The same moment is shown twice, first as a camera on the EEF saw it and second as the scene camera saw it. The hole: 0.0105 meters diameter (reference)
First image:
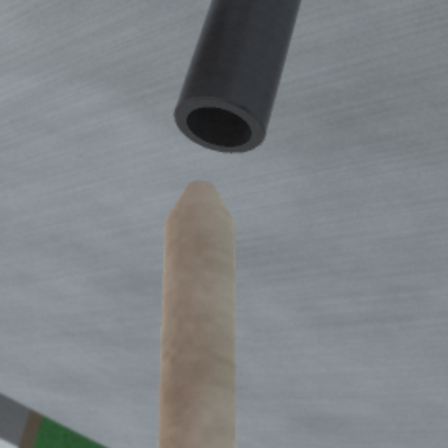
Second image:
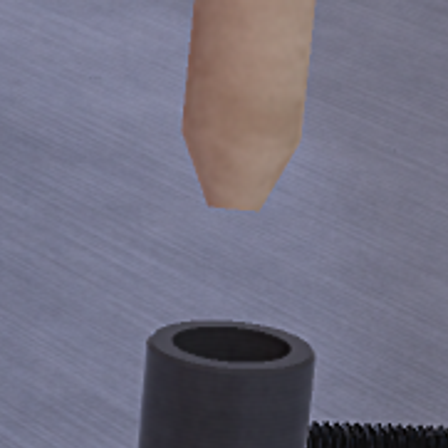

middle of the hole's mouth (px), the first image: (218, 127)
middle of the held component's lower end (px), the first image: (200, 188)
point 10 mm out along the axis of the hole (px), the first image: (203, 180)
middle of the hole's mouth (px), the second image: (231, 344)
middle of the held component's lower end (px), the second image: (233, 208)
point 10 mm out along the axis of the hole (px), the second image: (242, 233)
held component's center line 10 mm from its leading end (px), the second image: (245, 90)
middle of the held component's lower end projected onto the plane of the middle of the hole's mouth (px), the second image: (220, 342)
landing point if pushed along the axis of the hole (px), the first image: (219, 124)
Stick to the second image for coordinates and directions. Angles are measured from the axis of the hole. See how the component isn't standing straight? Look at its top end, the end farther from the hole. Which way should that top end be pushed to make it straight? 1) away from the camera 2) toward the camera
2
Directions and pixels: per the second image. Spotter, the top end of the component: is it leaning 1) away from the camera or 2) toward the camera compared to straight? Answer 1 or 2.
1
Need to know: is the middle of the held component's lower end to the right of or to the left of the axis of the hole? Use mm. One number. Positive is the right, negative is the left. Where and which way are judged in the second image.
-1
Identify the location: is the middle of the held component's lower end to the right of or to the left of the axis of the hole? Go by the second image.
left
